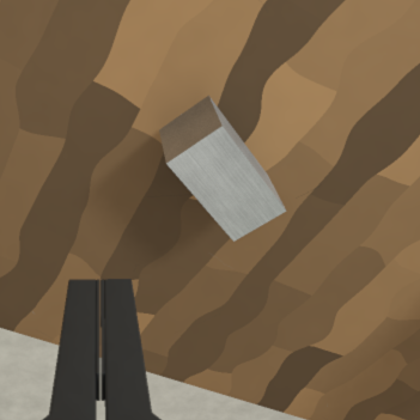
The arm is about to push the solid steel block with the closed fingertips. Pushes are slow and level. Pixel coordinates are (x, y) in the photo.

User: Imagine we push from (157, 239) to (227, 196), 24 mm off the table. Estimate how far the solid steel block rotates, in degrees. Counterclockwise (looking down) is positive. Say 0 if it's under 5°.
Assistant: 27
